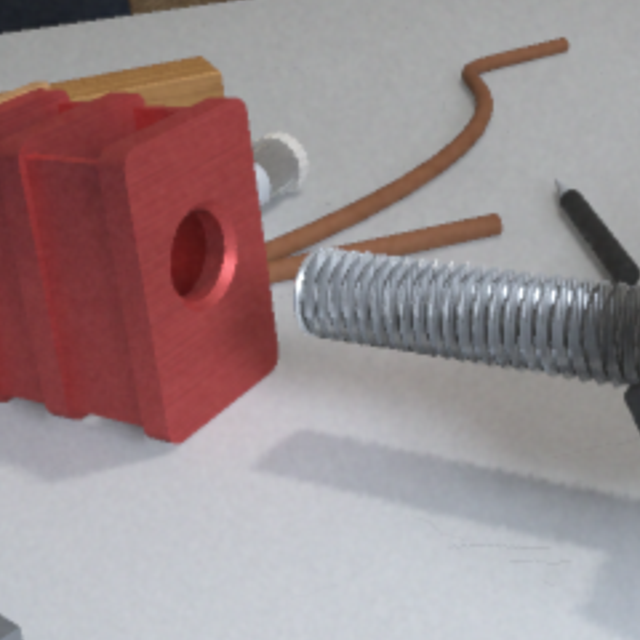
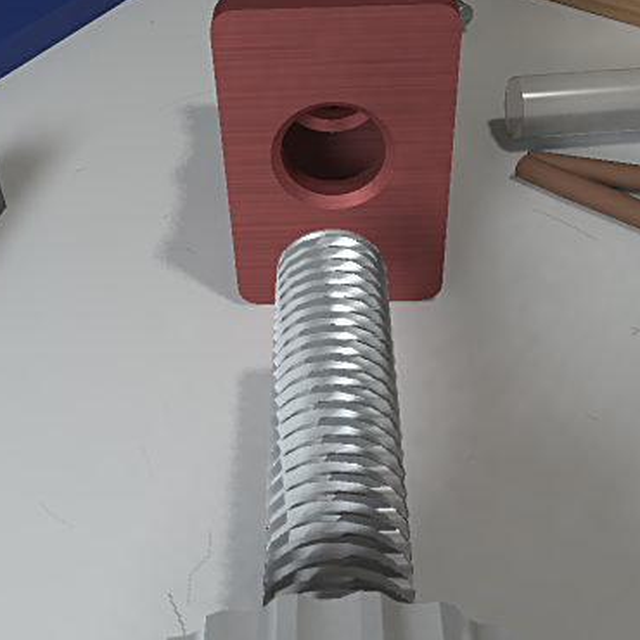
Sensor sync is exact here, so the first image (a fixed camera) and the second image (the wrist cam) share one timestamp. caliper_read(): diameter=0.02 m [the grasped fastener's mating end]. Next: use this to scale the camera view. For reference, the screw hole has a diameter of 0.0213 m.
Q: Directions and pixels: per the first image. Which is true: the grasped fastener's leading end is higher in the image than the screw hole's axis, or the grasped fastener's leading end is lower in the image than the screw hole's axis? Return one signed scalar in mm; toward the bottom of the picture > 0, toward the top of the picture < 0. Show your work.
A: Tip at (315, 291), screw hole at (204, 256)
Gap along the axis ≈ 29.8 mm
Pushed straight in, it lands at (204, 275)
Its miss has a component of 19.0 px toward the bottom of the picture
Scale that way ≈ 4.39 px/mm
Offset = 19.0 / 4.39 = 4.3 mm
=> 4.3
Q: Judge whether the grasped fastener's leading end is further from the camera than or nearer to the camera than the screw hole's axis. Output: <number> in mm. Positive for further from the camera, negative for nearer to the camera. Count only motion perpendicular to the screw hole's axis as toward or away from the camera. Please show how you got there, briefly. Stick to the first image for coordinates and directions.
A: The first image: tip at (315, 291), screw hole at (204, 256)
The second image: tip at (331, 269), screw hole at (333, 157)
Let g be the gap along the axis, d the offset away from the first image's camera, and s the offset downward in the first image
s ≈ 4.3 mm
In the first image it looks 24.7 mm out along the axis: 0.81 g + 0.59 d - 0.01 s = 24.7
In the second image it looks -1.0 mm across the axis (right is positive): 0.89 d - 0.45 s = -1.0
Solving: g = 29.8 mm, d = 1.1 mm
=> 1.1
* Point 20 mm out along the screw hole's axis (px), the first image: (277, 266)
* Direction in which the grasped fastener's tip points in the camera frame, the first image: [-0.82, -0.10, 0.57]
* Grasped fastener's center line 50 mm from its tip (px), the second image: (336, 498)
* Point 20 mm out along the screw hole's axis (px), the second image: (335, 217)
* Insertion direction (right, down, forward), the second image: [0.00, -0.66, 0.75]
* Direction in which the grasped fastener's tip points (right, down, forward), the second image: [0.00, -0.66, 0.75]
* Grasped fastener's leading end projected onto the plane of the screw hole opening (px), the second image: (329, 176)
